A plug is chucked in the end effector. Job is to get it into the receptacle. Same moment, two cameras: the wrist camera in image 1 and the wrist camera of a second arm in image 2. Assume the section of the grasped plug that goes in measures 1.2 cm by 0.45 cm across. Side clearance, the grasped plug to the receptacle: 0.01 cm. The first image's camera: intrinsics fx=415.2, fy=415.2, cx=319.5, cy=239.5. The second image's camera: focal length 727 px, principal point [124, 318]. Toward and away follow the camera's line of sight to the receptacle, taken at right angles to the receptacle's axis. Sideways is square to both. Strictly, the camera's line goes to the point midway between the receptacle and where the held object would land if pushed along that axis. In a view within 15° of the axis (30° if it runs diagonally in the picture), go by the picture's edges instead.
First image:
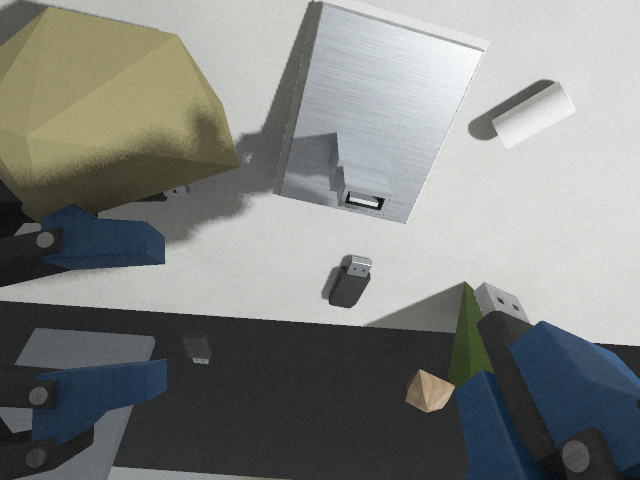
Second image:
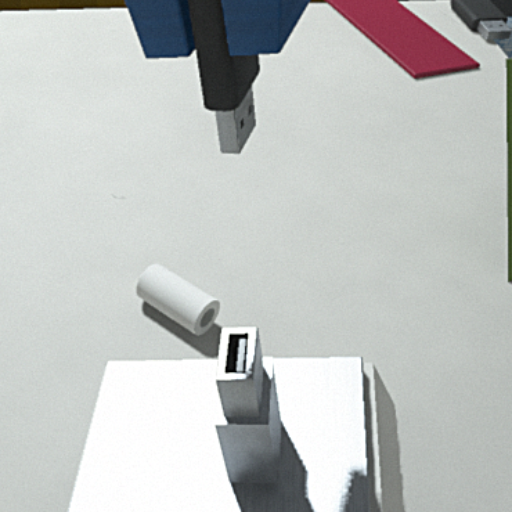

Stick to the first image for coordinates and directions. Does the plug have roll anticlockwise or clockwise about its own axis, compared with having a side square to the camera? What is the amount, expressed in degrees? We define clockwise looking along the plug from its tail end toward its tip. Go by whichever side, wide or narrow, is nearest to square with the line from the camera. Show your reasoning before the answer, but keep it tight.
Across its tip, its midline runs from [489, 299] to [500, 288]
Square to the camera, that would run from [486, 296] to [503, 291]
So it's rolled about 31° anticlockwise
Answer: Anticlockwise, 31 degrees
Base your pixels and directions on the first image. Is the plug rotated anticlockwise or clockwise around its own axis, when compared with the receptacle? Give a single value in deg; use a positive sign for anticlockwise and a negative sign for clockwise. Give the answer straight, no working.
-14
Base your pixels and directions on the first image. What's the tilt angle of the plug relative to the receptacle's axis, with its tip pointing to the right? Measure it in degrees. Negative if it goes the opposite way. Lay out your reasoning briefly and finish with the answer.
Tip at [495, 294]
10 mm back along its center line: [507, 321]
If it were straight, that would be at [508, 321]
The difference has a component of 0.7 px to the left
At about 4.16 px/mm, that's 0.7 / 4.16 = 0.2 mm
Its tail end leans asin(0.2 / 10) = 1° that way, so its tip points to the right
Answer: 1
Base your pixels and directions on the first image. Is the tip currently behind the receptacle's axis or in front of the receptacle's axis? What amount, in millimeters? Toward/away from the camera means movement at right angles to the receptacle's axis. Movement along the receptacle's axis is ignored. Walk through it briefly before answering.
The first image: tip at [495, 294], receptacle at [364, 200]
The second image: tip at [238, 139], receptacle at [236, 352]
Let g be the gap along the axis, d the offset away from the first image's camera, and s the offset to the right in the first image
s ≈ 26.8 mm
In the first image it looks 31.3 mm out along the axis: 0.52 g + 0.84 d - 0.16 s = 31.3
In the second image it looks 9.5 mm across the axis (right is positive): 0.91 d - 0.42 s = 9.5
Solving: g = 31.6 mm, d = 22.8 mm
Answer: Behind, 22.8 mm
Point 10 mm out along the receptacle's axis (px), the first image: [367, 217]
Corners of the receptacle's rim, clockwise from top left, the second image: [228, 332], [249, 332], [245, 373], [223, 374]
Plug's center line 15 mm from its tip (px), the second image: [231, 76]
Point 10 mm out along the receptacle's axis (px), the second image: [230, 321]
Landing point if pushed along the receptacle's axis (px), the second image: [255, 248]
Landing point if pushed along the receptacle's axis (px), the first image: [462, 228]
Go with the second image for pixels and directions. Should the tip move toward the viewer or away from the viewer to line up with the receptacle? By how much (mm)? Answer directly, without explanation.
Toward, 34.3 mm
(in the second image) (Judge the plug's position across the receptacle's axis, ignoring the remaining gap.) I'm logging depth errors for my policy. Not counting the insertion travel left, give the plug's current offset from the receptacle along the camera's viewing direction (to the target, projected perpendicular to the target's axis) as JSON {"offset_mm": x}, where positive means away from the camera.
{"offset_mm": 34.3}
